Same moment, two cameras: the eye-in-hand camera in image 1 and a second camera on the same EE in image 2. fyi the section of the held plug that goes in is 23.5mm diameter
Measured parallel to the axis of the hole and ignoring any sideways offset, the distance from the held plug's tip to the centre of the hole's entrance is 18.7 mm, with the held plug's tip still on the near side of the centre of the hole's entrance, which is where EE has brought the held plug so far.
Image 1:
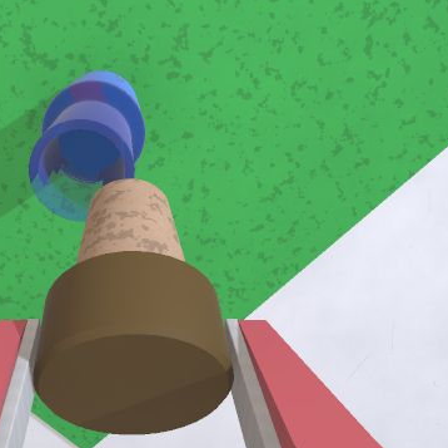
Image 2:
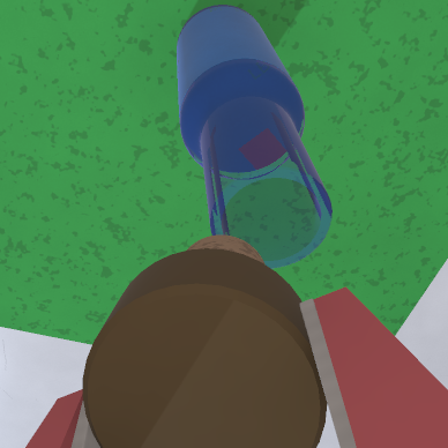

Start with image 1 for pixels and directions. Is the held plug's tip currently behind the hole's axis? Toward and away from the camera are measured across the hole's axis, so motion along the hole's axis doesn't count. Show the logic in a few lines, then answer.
Image 1: tip at (129, 210), hole at (81, 172)
Image 2: tip at (221, 278), hole at (271, 221)
Let g be the gap along the axis, d the offset away from image 1's camera, and s the offset to the right in image 1
s ≈ 13.4 mm
In image 1 it looks 5.5 mm out along the axis: 0.28 g + 0.94 d - 0.18 s = 5.5
In image 2 it looks 8.8 mm out along the axis: 0.58 g - 0.81 d + 0.02 s = 8.8
Solving: g = 18.7 mm, d = 2.8 mm
Final answer: yes
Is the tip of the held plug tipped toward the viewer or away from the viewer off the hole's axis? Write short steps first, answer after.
Tip at (129, 210)
30 mm back along its center line: (131, 314)
If it were straight, that would be at (132, 268)
The difference has a component of 51.0 px away from the viewer
At about 4.87 px/mm, that's 51.0 / 4.87 = 10.5 mm
Its tail end leans asin(10.5 / 30) = 20° that way, so its tip points toward the viewer
Final answer: toward
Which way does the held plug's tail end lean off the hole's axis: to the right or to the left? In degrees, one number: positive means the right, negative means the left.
2
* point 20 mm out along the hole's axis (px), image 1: (74, 194)
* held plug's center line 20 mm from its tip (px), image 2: (214, 320)
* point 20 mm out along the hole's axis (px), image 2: (287, 275)
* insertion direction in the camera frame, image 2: [-0.04, -0.48, 0.87]
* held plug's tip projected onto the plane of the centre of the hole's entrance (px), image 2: (215, 228)
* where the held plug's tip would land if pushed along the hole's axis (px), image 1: (127, 187)
